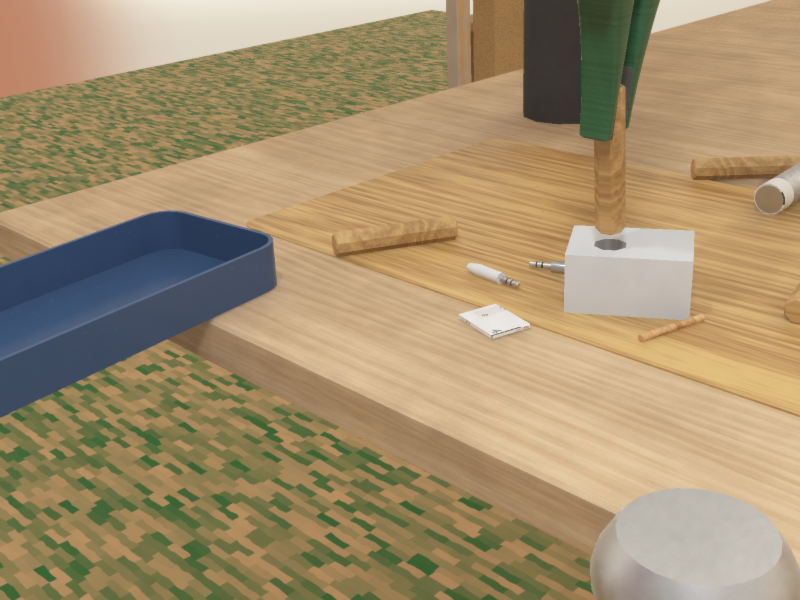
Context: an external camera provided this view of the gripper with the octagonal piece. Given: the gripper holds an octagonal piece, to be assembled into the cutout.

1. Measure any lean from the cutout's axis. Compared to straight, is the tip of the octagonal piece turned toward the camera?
No

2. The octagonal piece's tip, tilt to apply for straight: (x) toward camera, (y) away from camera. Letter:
x

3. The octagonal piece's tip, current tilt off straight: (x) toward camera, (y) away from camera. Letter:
y

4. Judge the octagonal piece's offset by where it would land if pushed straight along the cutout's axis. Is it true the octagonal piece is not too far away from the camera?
Yes

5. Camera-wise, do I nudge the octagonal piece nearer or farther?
farther

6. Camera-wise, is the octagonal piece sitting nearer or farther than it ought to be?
nearer

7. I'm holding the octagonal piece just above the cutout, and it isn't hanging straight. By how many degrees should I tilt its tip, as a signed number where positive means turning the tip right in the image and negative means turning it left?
-2°

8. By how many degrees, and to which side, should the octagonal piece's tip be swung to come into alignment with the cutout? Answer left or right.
2 degrees, left

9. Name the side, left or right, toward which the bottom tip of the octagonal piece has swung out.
right
